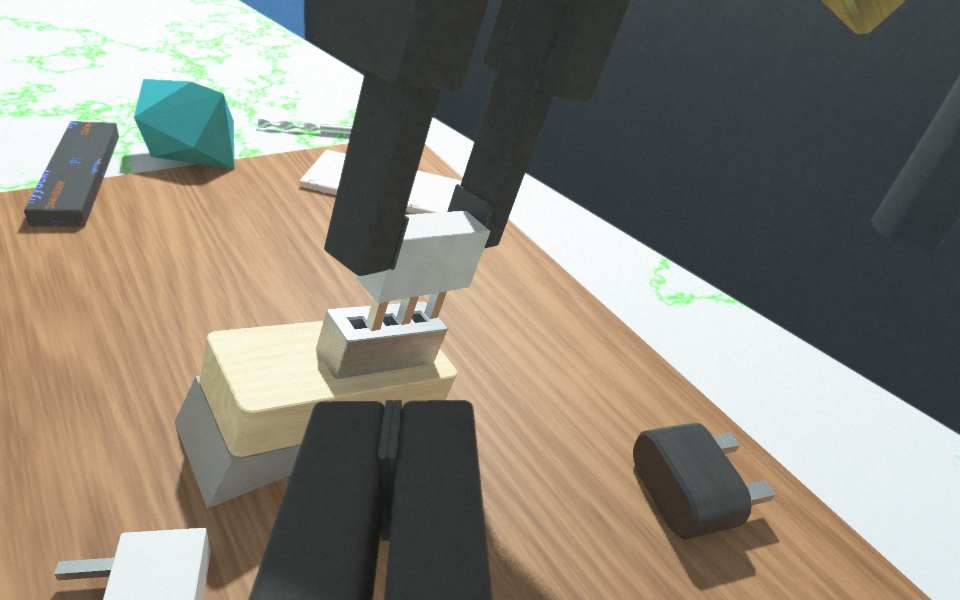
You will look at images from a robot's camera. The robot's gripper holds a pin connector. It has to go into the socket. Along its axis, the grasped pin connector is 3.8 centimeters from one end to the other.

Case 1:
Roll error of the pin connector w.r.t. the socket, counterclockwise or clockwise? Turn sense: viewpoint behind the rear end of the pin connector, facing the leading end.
counterclockwise

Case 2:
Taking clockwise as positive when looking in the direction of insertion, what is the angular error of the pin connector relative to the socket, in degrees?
-5°

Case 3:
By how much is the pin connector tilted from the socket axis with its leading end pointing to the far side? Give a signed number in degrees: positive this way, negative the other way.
1

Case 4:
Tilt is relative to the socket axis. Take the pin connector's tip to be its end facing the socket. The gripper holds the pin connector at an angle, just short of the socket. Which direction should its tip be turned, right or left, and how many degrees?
Left, 2 degrees

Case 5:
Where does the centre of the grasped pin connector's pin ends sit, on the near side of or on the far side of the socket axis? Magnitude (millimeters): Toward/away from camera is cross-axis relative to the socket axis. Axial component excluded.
near side, 6 mm

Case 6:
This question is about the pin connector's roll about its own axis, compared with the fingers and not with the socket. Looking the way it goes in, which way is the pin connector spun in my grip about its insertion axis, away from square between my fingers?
Clockwise
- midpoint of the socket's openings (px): [389, 319]
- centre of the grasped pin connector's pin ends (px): [402, 321]
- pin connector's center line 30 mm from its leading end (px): [426, 246]
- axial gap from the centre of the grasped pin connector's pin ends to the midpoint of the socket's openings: 5 mm
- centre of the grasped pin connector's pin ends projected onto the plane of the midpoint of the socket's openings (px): [398, 333]
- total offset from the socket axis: 8 mm
